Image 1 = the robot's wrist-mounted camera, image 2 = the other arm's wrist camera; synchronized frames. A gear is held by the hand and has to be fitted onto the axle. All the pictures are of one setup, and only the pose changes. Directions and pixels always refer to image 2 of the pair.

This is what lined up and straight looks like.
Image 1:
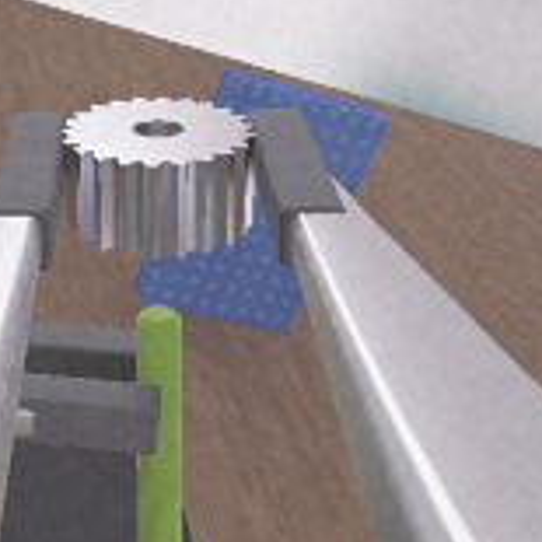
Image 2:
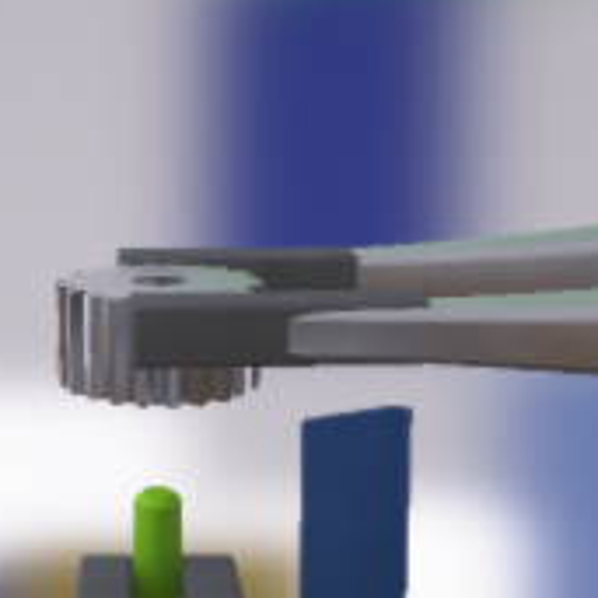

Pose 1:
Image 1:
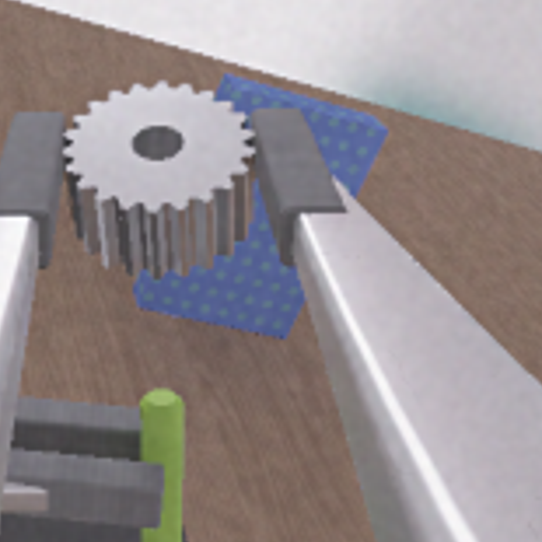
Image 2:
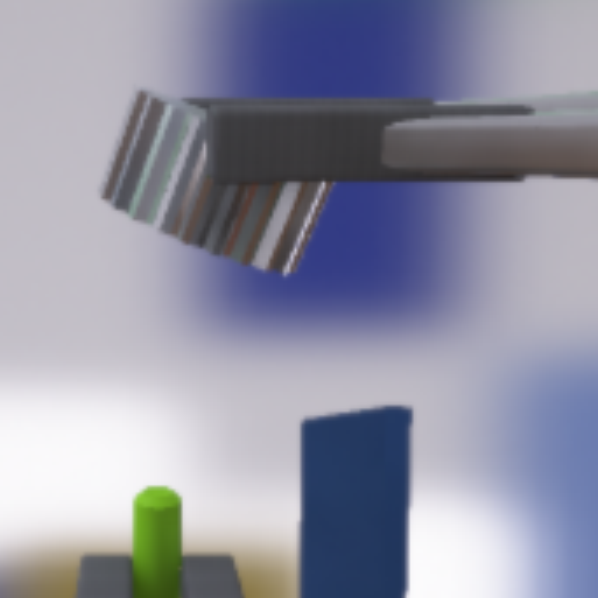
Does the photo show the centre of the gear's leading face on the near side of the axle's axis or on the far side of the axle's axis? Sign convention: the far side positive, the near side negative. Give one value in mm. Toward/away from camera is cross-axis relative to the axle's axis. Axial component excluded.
0.5
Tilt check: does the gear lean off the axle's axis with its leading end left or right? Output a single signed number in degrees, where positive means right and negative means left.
-20
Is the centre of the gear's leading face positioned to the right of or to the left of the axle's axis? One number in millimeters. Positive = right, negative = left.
5.6
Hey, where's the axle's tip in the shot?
(157, 491)

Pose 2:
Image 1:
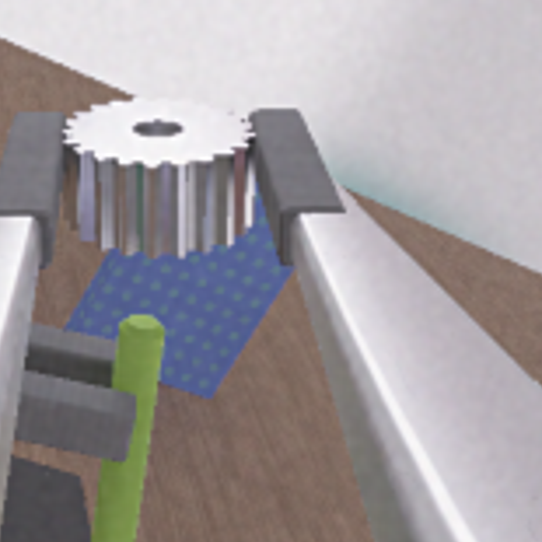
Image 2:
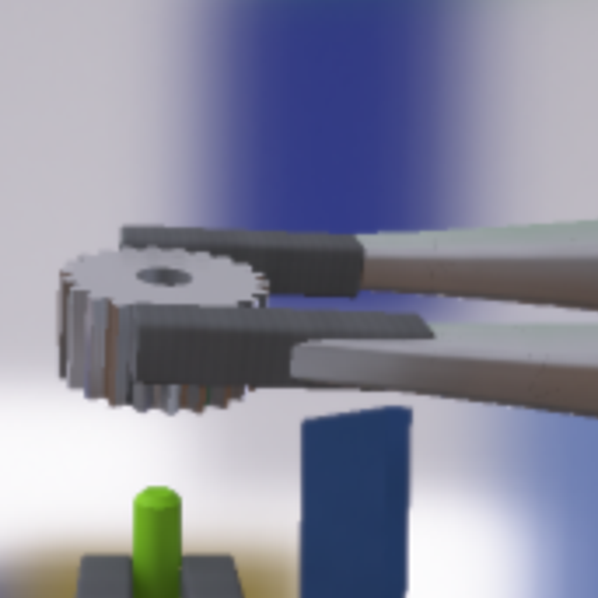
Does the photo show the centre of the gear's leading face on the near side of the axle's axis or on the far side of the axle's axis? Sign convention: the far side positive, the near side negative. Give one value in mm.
0.0
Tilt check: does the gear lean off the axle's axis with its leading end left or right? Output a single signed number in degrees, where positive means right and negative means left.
-3
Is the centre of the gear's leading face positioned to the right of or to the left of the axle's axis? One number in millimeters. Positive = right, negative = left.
-0.2
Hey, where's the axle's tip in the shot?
(157, 491)

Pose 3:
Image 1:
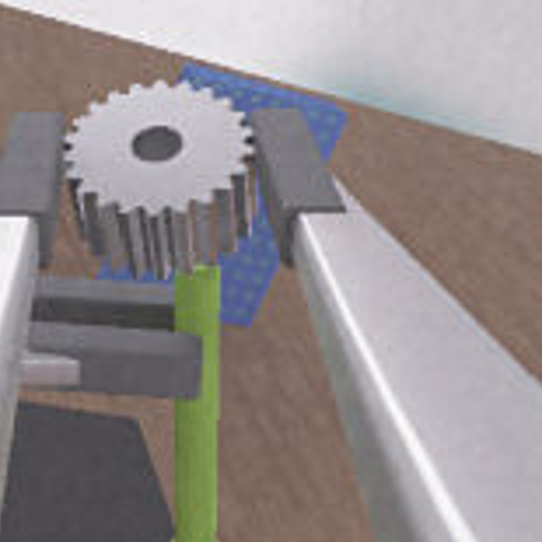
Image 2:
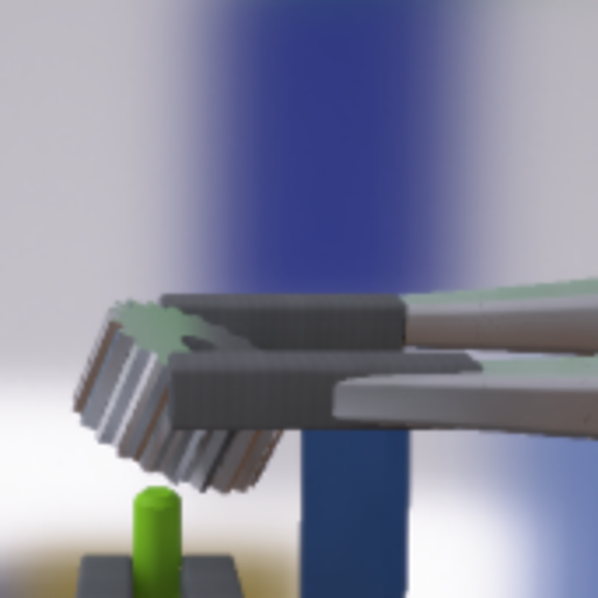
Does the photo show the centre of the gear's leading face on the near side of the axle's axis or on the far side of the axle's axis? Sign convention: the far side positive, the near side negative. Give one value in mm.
-5.7
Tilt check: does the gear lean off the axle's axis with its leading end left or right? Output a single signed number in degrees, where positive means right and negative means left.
-22
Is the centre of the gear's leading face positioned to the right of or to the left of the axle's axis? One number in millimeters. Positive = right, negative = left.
1.2
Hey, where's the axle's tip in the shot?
(157, 491)
